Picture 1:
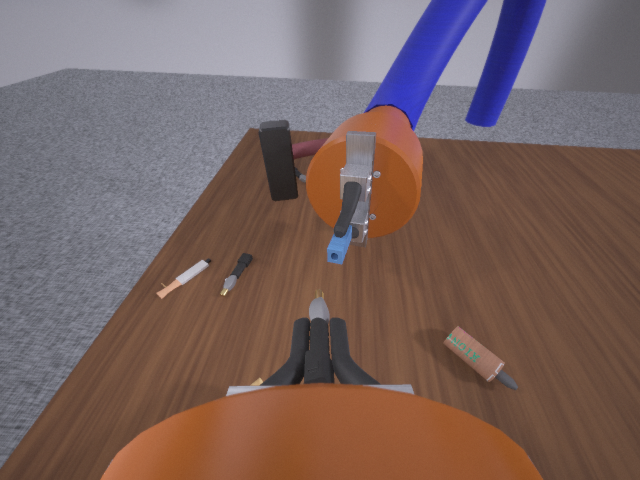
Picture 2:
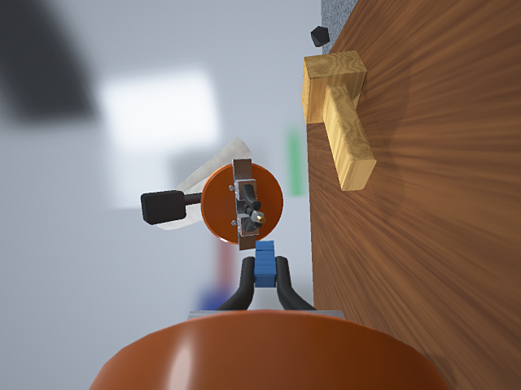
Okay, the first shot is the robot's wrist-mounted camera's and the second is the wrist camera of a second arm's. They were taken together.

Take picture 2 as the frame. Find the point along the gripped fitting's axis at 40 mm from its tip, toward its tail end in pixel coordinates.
(250, 210)
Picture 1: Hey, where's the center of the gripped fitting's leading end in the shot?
(319, 293)
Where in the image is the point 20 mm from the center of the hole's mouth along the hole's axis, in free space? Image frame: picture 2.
(264, 226)
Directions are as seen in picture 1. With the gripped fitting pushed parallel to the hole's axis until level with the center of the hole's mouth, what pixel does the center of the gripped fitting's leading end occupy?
(334, 255)
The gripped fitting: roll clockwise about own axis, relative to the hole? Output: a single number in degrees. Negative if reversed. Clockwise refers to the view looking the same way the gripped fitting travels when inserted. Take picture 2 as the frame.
-22.0
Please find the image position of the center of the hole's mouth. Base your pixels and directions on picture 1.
(334, 256)
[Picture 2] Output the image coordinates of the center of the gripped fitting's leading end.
(262, 220)
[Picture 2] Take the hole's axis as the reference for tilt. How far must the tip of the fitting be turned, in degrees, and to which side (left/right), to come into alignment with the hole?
15.0 degrees, left
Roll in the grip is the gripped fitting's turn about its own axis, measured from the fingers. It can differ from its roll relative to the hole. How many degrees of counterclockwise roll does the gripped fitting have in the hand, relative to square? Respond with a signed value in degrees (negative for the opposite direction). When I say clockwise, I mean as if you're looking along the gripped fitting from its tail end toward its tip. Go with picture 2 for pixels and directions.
+22.0
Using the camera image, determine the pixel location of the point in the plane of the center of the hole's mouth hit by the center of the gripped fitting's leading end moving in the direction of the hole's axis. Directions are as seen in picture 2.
(262, 246)
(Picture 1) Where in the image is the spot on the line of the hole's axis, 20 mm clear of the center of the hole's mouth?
(323, 284)
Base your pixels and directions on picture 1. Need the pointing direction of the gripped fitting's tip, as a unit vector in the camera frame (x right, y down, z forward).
[-0.01, -0.42, 0.91]
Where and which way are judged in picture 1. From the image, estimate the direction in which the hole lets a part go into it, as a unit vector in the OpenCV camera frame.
[0.31, -0.62, 0.72]
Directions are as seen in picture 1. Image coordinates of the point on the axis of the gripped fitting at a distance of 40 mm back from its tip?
(319, 367)
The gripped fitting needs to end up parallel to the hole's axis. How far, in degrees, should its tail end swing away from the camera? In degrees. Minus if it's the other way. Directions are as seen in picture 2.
-19.1
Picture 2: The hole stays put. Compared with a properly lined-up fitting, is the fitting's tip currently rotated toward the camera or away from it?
The tip is rotated 19.1° toward the camera.
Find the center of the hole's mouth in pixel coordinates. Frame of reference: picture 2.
(264, 246)
